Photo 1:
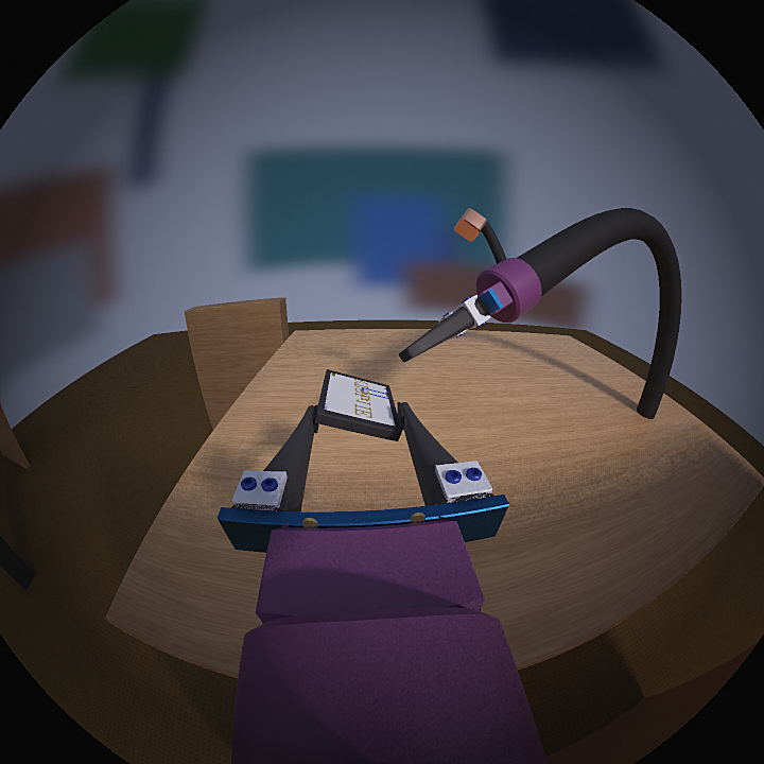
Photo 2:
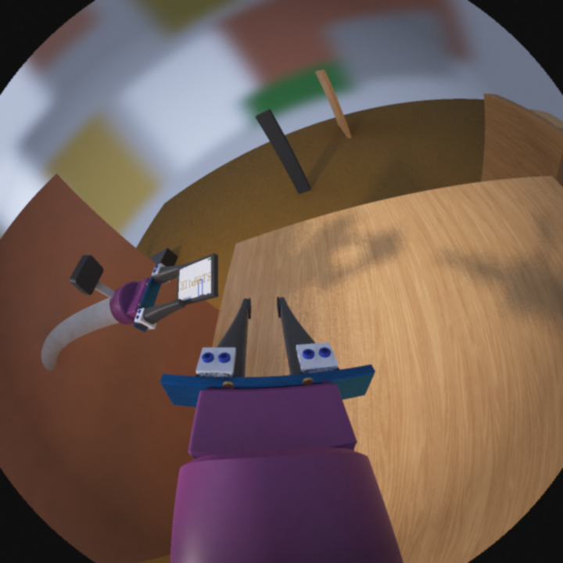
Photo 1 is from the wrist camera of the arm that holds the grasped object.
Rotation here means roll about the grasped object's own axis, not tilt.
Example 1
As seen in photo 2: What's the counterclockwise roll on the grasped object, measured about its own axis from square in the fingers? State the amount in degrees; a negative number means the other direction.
17.9

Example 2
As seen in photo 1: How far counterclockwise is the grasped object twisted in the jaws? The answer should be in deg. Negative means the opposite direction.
-17.9

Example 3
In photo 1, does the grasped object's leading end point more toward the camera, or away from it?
away
